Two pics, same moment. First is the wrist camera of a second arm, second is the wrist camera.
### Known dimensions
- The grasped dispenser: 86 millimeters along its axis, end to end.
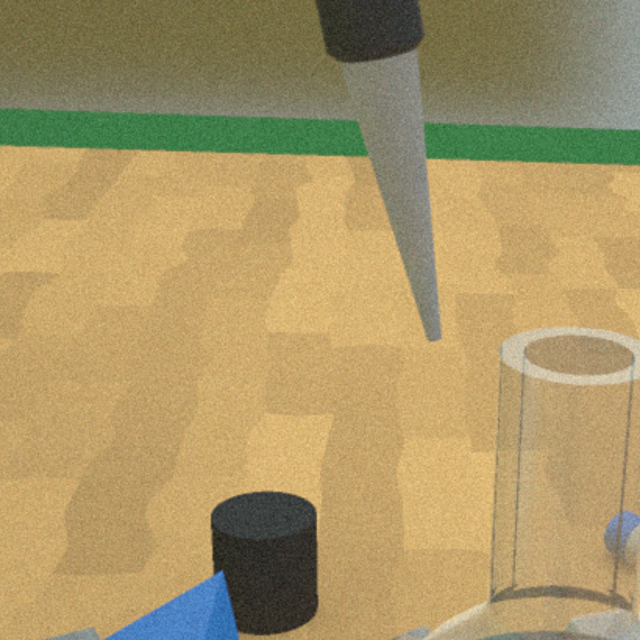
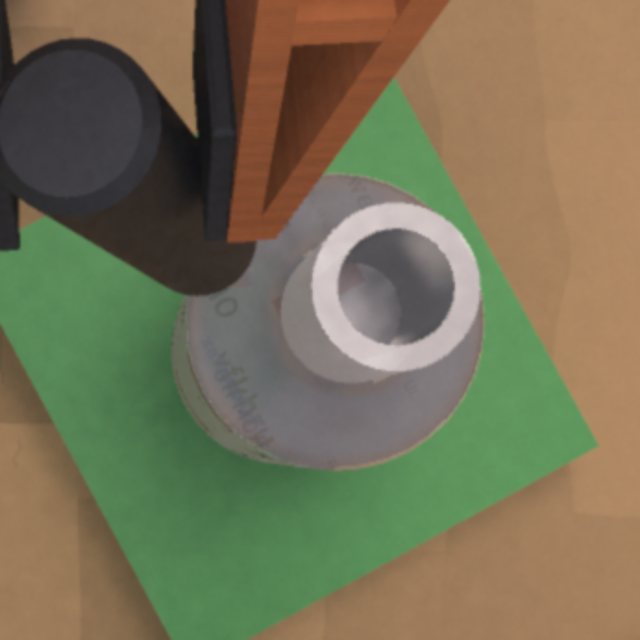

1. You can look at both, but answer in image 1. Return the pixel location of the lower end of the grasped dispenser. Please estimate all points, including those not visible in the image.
[434, 339]
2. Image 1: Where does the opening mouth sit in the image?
[579, 354]
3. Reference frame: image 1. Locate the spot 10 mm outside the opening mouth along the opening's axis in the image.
[584, 276]
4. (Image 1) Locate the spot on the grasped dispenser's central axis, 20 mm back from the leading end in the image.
[402, 177]
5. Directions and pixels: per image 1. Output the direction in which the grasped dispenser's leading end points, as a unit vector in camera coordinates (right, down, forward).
[0.14, 0.89, 0.42]
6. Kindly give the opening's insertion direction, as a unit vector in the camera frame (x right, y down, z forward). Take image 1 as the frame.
[-0.06, 0.91, 0.41]
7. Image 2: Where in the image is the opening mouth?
[396, 286]
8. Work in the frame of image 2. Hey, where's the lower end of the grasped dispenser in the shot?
[245, 278]
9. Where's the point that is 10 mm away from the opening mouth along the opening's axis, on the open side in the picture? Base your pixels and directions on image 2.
[412, 277]
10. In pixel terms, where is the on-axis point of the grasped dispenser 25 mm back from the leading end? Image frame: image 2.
[214, 251]
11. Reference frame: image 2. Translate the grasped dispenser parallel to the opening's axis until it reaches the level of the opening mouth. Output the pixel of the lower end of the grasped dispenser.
[244, 280]
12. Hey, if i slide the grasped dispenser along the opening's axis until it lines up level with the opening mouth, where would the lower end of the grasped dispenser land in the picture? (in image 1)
[434, 349]
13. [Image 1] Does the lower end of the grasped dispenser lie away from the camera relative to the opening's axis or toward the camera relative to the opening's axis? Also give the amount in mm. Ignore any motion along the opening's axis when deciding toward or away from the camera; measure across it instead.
1 mm toward
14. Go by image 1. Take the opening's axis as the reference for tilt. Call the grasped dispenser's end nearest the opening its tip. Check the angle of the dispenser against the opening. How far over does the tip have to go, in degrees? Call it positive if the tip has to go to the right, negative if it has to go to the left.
-12°
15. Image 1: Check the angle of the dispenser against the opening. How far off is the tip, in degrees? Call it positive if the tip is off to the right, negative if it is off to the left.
+12°
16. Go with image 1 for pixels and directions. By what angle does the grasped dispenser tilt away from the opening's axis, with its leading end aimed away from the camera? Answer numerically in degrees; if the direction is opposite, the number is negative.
1
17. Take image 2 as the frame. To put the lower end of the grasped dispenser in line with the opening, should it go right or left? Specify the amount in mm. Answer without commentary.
18 mm right
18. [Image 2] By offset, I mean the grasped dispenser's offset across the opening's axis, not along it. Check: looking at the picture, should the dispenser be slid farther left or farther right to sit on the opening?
Farther right
